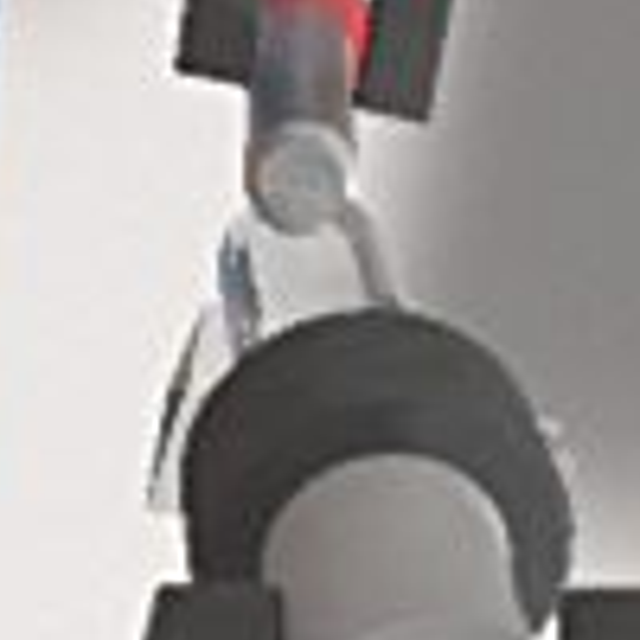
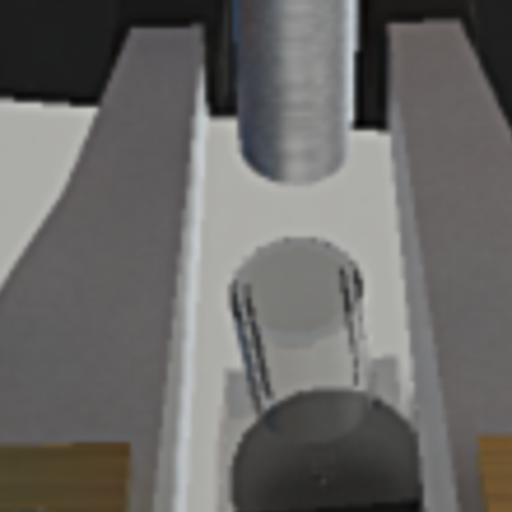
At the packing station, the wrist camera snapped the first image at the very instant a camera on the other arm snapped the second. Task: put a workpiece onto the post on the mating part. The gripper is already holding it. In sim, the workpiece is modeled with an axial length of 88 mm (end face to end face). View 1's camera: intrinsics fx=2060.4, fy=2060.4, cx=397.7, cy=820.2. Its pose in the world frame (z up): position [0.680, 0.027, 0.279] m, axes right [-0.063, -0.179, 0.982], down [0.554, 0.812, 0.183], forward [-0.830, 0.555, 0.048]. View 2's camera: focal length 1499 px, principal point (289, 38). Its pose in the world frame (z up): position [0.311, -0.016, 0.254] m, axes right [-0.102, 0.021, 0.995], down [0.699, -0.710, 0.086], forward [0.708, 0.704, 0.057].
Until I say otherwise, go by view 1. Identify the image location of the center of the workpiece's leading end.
(302, 269)

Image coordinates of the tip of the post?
(301, 184)

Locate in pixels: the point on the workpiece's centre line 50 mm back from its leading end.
(363, 489)

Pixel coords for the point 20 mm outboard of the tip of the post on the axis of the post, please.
(302, 244)

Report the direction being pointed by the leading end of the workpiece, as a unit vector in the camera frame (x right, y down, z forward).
[-0.14, -0.58, 0.80]

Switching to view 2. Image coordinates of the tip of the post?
(295, 150)

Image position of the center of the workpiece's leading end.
(295, 289)

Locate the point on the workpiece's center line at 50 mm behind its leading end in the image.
(328, 477)

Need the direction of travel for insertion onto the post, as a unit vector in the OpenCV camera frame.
[-0.01, -0.70, -0.71]

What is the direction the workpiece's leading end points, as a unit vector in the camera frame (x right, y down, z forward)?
[-0.10, -0.70, -0.71]

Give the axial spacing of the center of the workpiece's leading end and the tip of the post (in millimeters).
28.0 mm

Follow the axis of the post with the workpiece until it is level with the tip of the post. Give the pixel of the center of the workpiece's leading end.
(294, 151)

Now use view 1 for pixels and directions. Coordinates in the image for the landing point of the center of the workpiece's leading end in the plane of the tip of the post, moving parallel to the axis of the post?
(300, 182)

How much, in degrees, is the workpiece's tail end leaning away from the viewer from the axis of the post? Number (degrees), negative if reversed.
1

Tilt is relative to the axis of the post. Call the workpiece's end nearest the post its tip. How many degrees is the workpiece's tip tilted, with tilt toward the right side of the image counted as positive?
-5°
